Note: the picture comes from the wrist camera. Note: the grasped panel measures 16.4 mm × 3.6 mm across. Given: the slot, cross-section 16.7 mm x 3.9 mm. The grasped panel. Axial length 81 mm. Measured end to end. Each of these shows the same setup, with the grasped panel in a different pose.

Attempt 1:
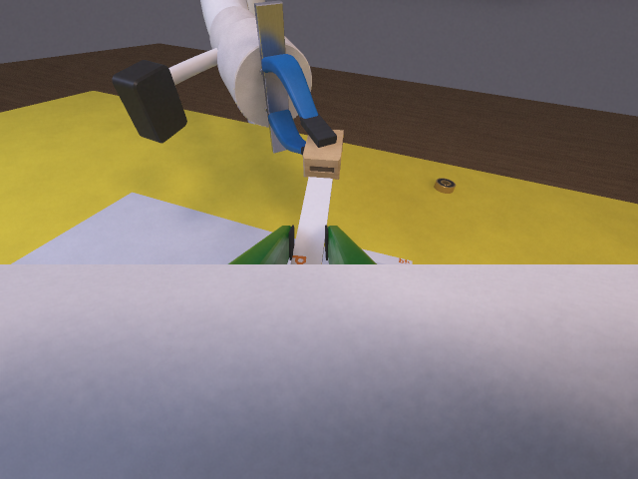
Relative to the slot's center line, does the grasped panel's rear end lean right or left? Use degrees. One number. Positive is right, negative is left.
0
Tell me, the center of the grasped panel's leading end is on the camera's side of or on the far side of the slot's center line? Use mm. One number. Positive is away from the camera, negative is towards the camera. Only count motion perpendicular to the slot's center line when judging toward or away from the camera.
4.2
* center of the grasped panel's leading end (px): (320, 179)
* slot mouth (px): (321, 169)
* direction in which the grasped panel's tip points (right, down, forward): [0.11, -0.79, 0.61]

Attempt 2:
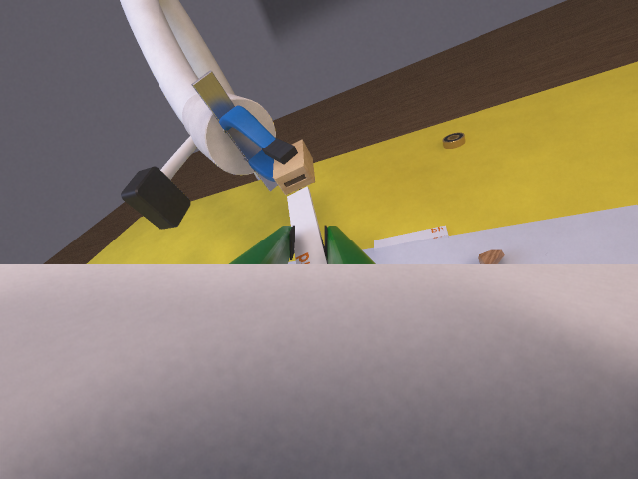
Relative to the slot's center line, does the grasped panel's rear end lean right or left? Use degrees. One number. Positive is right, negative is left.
5
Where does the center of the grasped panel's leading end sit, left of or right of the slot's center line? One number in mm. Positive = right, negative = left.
2.2
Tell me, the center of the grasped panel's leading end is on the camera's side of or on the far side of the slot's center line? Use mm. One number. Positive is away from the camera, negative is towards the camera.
4.1
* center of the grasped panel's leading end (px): (298, 192)
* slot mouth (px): (295, 180)
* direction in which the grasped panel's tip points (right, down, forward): [-0.15, -0.63, 0.76]

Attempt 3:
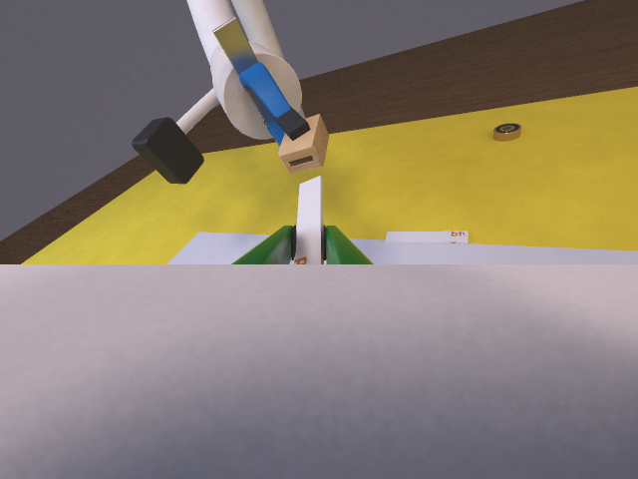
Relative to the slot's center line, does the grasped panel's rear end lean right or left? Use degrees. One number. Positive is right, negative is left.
7
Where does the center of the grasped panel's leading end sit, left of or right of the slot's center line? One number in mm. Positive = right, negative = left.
9.6
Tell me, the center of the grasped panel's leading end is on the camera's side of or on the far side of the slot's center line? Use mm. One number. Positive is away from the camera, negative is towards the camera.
13.4
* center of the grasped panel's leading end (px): (311, 181)
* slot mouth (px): (301, 161)
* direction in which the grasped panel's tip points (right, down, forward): [0.00, -0.77, 0.64]

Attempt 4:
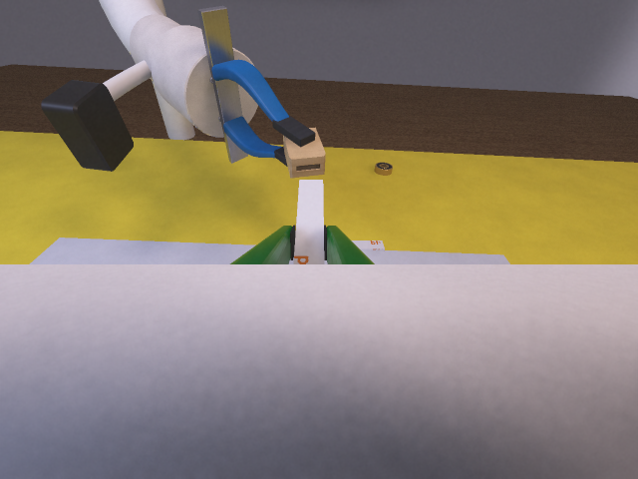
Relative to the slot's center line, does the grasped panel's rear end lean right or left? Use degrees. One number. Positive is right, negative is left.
-12
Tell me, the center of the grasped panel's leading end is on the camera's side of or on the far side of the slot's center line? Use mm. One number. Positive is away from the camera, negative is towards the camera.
4.3
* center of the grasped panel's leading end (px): (311, 181)
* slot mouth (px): (308, 167)
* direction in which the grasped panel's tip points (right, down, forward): [0.00, -0.77, 0.64]

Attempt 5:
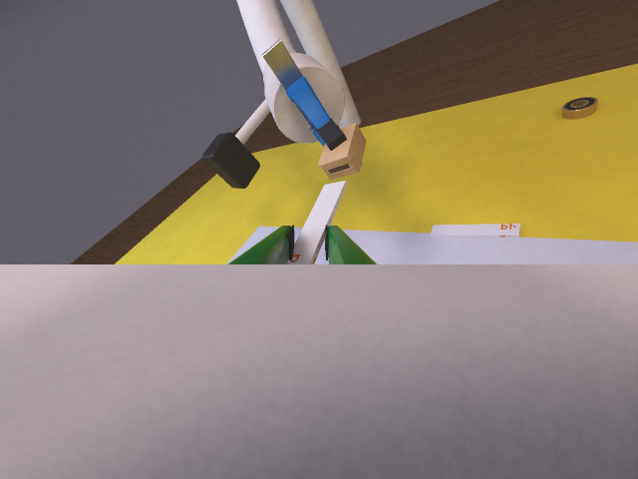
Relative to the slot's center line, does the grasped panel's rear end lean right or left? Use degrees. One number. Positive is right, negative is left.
-6
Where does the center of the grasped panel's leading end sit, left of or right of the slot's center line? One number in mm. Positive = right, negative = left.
0.8
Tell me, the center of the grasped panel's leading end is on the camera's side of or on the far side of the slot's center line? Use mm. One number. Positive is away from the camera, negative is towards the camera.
-2.6
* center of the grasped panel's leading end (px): (335, 184)
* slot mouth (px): (338, 169)
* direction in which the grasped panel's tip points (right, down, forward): [0.32, -0.72, 0.62]

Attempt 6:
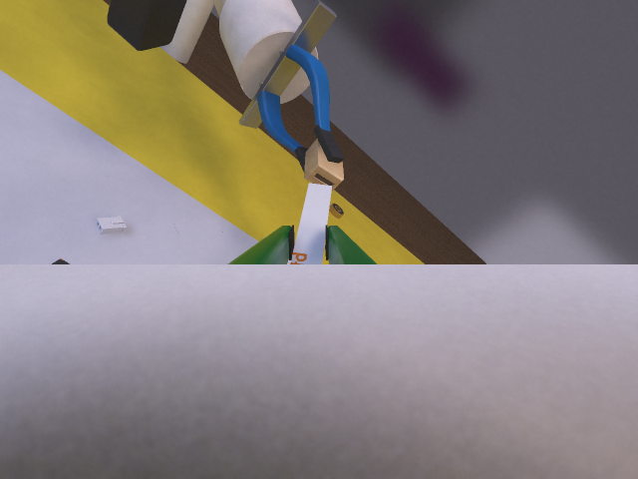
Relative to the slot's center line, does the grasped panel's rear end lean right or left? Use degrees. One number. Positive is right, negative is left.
-6
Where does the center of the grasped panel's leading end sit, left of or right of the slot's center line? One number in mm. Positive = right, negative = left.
-2.8
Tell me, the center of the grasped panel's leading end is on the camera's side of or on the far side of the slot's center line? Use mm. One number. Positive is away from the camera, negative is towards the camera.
-10.3
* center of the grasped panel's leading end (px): (320, 186)
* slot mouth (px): (324, 180)
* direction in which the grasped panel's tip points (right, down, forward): [0.11, -0.71, 0.70]

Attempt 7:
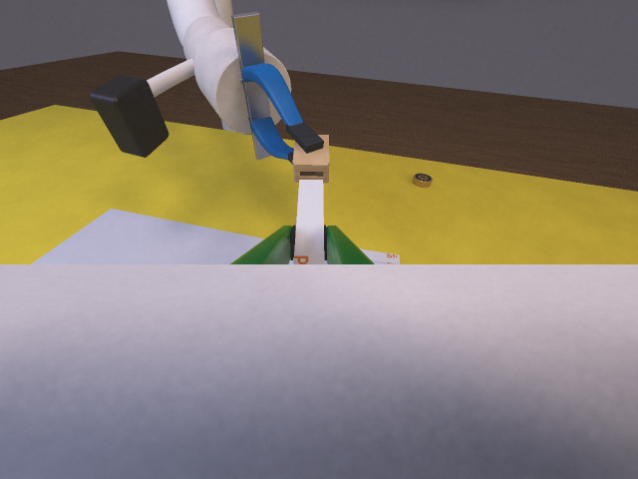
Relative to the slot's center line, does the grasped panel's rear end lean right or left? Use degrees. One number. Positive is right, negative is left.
1
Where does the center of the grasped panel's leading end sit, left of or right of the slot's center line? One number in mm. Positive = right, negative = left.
0.0
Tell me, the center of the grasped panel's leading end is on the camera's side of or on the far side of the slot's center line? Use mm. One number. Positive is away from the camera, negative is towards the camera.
0.0
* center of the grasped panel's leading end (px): (311, 181)
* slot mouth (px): (311, 174)
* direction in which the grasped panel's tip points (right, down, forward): [0.00, -0.77, 0.64]

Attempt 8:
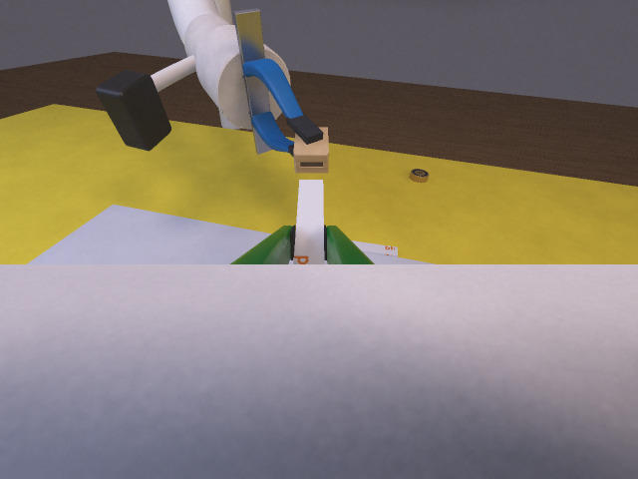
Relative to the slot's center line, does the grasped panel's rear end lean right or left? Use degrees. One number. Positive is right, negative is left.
0
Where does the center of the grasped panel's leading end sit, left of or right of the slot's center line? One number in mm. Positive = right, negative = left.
0.0
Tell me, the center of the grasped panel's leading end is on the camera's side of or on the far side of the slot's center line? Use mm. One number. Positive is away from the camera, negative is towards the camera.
0.0
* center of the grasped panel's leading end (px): (311, 181)
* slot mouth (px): (311, 164)
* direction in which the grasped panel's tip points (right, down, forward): [0.00, -0.77, 0.64]
